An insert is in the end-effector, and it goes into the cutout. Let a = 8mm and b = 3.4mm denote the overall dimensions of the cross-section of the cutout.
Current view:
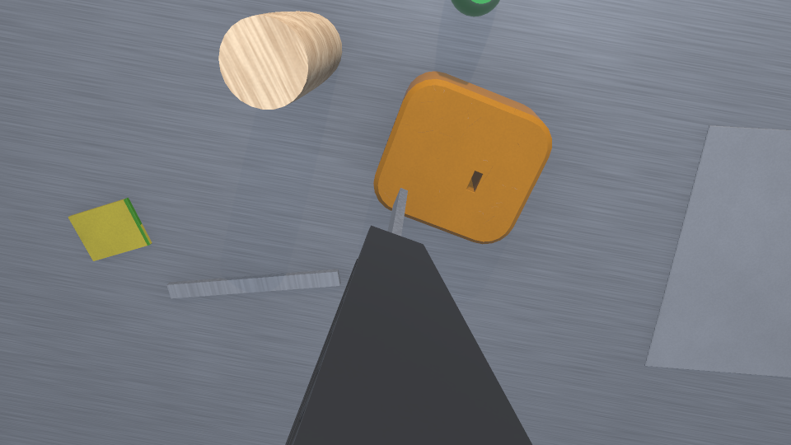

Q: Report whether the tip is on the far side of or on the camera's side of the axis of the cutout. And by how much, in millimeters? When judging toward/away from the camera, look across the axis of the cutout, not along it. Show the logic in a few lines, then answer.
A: Tip at (400, 198), cutout at (474, 181)
Gap along the axis ≈ 11.8 mm
Pushed straight in, it lands at (402, 188)
Its miss has a component of 4.5 px away from the camera
Scale that way ≈ 2.46 px/mm
Offset = 4.5 / 2.46 = 1.8 mm
Answer: far side, 1.8 mm
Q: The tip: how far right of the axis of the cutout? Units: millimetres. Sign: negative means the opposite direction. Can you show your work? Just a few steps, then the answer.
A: Tip at (400, 198), cutout at (474, 181)
Gap along the axis ≈ 11.8 mm
Pushed straight in, it lands at (402, 188)
Its miss has a component of 72.5 px left
Scale that way ≈ 2.59 px/mm
Offset = 72.5 / 2.59 = 28.0 mm
Answer: -28.0
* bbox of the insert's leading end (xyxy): [393, 187, 407, 208]
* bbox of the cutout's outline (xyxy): [466, 171, 483, 192]
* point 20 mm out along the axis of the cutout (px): (478, 199)
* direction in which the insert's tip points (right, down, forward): [0.07, -0.37, 0.92]
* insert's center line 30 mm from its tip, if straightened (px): (394, 229)
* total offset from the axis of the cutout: 28.1 mm
